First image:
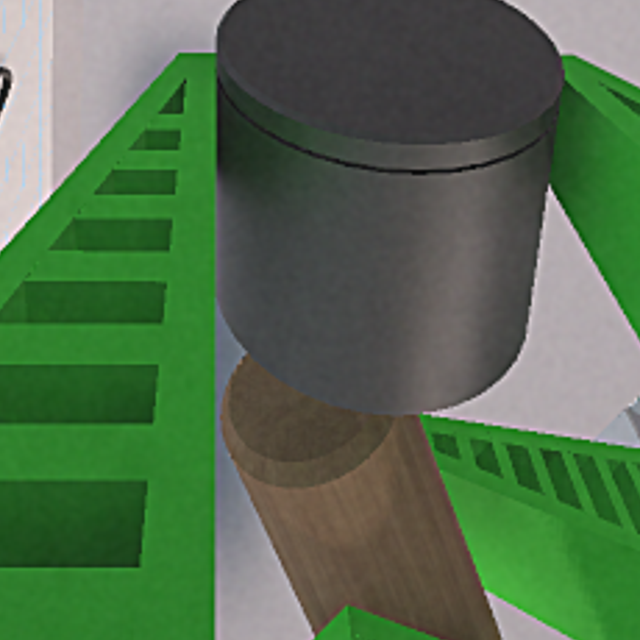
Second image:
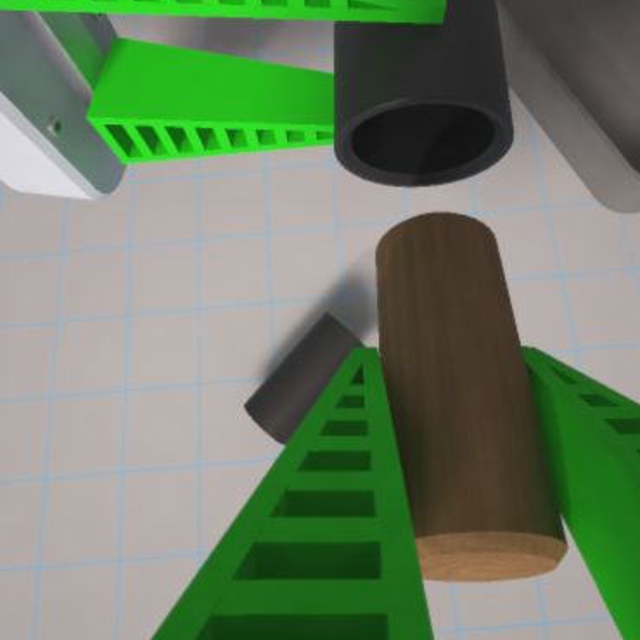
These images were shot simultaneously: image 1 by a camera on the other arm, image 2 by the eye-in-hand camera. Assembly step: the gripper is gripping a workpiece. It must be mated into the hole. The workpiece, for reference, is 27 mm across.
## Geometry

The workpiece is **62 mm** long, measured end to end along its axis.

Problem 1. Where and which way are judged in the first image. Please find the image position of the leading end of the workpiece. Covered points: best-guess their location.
[305, 382]

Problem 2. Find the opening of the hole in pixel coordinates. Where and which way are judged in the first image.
[367, 278]

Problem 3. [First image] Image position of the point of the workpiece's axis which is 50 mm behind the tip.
[402, 614]

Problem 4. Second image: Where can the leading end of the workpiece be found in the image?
[434, 246]

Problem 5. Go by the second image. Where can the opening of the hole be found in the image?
[422, 149]

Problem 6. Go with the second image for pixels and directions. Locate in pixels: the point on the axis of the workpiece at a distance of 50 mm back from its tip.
[465, 480]

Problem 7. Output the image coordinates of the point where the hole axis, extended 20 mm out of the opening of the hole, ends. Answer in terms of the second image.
[427, 231]

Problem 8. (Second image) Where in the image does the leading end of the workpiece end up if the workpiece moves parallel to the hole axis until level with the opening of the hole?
[429, 164]

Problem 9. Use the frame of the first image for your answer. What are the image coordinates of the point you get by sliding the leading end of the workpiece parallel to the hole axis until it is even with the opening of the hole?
[310, 263]

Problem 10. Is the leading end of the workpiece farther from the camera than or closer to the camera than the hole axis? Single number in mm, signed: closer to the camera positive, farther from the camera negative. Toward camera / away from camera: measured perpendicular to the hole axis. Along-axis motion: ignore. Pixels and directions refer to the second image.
-7.5

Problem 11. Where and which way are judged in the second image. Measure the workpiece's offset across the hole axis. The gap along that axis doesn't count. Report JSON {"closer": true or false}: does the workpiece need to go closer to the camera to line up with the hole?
{"closer": true}

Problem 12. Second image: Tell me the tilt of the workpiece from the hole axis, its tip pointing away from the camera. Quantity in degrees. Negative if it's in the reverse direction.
19.8

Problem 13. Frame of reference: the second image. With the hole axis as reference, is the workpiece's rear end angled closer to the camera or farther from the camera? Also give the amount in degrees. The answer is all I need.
closer, 19.8°

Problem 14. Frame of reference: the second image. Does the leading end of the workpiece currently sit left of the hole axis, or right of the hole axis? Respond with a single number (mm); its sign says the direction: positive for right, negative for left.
1.3

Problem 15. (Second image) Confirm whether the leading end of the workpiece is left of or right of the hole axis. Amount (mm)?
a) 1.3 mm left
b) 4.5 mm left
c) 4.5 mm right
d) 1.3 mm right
d

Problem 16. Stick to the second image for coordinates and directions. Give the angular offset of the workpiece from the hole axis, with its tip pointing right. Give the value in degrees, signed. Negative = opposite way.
-2.7
